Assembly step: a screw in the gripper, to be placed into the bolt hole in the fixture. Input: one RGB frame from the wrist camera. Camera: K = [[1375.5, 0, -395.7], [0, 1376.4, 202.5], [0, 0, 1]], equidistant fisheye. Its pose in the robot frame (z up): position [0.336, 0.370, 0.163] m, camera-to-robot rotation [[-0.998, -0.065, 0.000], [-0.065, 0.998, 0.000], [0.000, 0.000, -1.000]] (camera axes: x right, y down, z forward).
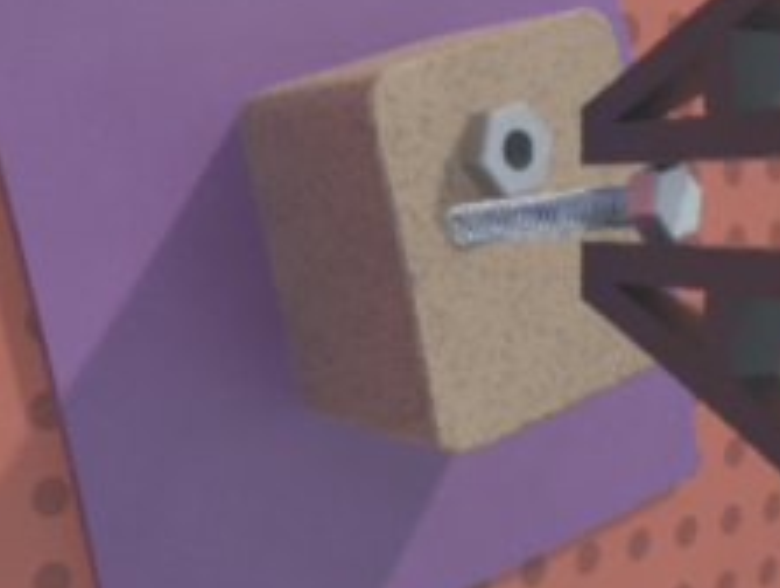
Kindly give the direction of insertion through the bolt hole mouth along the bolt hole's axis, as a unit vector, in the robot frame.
[0.00, 0.00, -1.00]
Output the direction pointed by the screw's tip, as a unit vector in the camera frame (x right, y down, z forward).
[-0.04, 0.07, 1.00]
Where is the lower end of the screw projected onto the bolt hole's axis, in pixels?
[520, 150]
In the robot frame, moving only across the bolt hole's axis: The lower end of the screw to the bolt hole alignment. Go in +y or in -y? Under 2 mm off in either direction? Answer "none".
-y
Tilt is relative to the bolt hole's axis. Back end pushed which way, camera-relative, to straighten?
Toward the camera.
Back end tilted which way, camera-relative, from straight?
Away from the camera.
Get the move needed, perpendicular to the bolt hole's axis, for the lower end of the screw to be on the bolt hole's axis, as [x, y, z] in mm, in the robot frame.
[-7.9, -8.3, 0.0]
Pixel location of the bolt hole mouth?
[518, 150]
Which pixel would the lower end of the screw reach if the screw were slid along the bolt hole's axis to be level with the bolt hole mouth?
[458, 223]
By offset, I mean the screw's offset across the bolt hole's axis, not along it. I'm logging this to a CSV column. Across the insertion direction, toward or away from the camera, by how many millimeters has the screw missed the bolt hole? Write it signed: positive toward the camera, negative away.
8.6
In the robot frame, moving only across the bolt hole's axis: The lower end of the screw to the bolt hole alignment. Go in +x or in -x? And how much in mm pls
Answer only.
-x, 7.9 mm
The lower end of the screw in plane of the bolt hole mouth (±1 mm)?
Yes
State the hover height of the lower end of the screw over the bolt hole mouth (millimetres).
0.3 mm
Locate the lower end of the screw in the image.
[459, 224]
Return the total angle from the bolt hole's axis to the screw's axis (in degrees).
5°
